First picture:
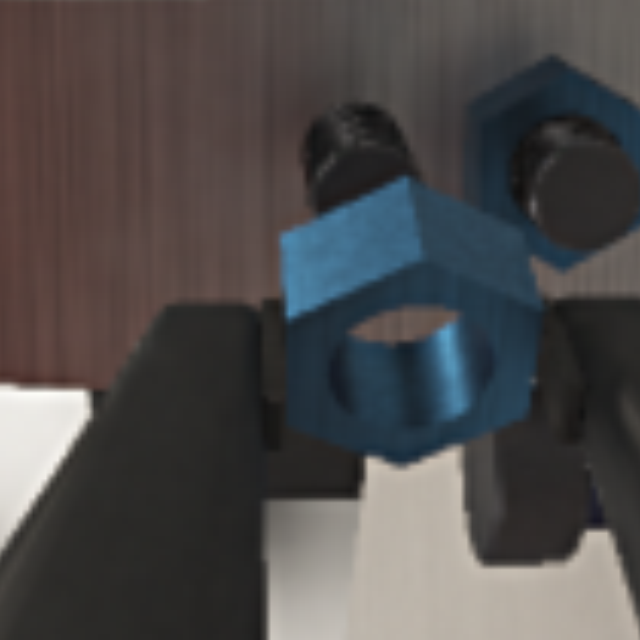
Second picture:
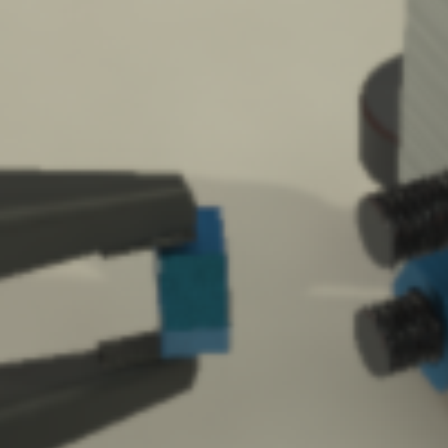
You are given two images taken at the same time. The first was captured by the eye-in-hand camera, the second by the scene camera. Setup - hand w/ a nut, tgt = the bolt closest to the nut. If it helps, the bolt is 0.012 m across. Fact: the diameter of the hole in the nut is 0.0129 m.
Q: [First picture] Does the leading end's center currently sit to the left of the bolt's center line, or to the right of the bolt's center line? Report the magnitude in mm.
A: 0.3 mm right
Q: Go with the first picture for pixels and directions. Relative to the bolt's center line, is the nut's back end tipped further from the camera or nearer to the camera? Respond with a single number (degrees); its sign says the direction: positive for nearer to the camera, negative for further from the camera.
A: -21
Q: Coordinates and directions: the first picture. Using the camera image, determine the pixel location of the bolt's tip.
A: (369, 201)
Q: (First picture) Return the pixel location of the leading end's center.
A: (398, 284)
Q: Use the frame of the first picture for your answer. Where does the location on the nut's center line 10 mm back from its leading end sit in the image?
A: (411, 368)
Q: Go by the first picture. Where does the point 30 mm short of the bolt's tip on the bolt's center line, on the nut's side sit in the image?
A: (400, 304)
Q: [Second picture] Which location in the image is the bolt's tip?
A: (372, 232)
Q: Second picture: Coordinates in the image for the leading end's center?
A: (225, 279)
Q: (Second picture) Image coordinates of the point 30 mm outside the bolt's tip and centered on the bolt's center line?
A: (193, 288)
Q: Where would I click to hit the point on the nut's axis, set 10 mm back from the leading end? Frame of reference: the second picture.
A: (158, 284)
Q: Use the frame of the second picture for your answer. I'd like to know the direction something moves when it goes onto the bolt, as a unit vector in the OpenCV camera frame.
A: [0.89, -0.32, 0.32]
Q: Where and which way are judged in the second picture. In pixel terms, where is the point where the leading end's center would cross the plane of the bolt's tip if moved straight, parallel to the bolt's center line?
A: (372, 233)
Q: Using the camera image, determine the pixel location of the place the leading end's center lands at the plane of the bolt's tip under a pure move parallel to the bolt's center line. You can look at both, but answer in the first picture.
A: (372, 203)
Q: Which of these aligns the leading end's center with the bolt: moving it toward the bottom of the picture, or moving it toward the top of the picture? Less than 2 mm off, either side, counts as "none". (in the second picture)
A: none
